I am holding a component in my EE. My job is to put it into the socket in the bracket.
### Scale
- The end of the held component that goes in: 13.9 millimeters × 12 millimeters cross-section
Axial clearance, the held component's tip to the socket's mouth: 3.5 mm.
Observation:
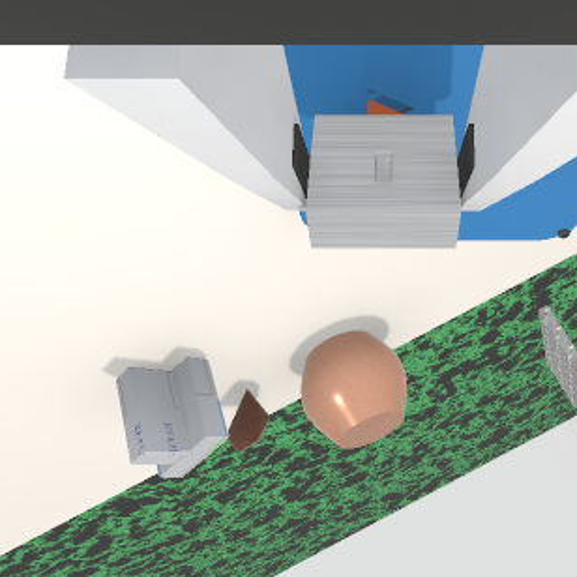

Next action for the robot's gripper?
It's lined up and straight, so push it straight in.
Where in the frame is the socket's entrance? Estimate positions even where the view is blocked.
(383, 108)
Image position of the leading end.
(383, 117)
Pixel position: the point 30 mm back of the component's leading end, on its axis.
(383, 203)
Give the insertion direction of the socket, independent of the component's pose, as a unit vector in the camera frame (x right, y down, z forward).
[0.00, -0.78, 0.63]
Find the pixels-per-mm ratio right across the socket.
3.6
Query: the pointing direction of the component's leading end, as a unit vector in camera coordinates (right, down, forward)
[0.00, -0.78, 0.63]
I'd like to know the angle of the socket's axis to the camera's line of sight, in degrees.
43 deg
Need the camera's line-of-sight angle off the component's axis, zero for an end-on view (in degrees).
44 deg
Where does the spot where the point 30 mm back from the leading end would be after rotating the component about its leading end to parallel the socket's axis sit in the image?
(383, 203)
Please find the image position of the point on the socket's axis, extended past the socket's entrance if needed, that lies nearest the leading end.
(383, 117)
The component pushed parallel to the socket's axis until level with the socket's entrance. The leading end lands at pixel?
(383, 108)
